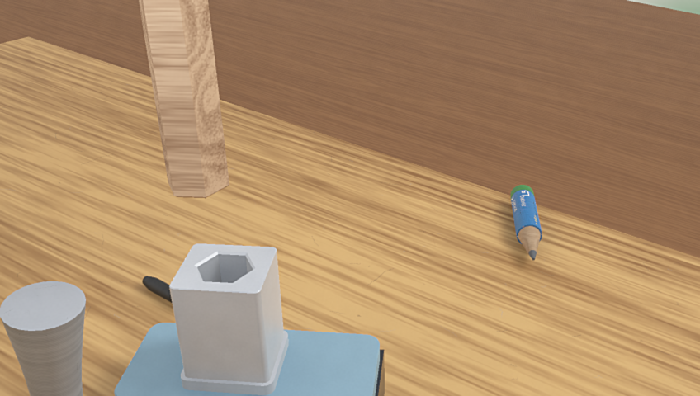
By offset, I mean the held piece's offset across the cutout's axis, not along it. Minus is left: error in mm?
-6 mm
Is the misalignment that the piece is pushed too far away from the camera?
No
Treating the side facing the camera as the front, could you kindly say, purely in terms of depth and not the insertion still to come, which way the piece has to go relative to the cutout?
Toward the back
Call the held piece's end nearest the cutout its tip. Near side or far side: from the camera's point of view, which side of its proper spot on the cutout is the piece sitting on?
Near side
